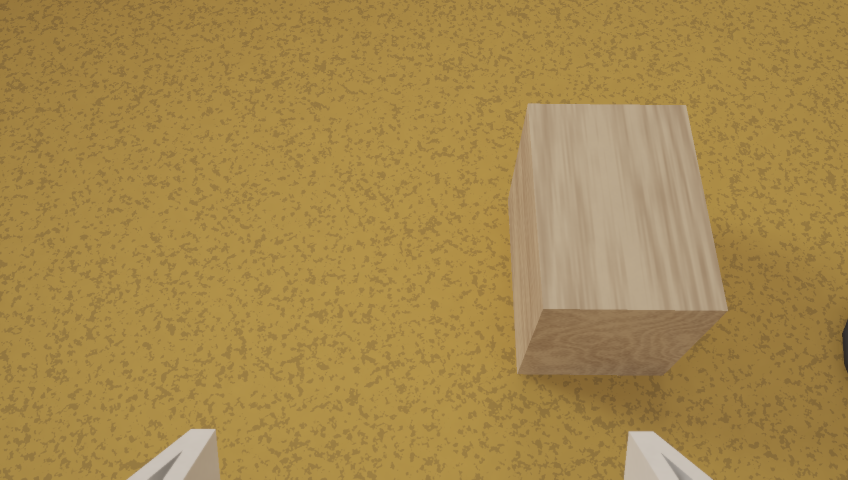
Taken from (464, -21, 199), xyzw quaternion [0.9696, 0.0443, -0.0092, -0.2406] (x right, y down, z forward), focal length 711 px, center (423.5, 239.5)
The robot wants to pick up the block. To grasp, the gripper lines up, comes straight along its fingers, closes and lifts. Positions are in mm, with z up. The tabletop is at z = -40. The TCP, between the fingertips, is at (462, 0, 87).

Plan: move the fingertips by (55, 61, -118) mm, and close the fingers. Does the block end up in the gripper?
Yes.

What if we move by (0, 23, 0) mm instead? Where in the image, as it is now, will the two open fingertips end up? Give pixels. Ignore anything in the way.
(248, 318) and (618, 320)
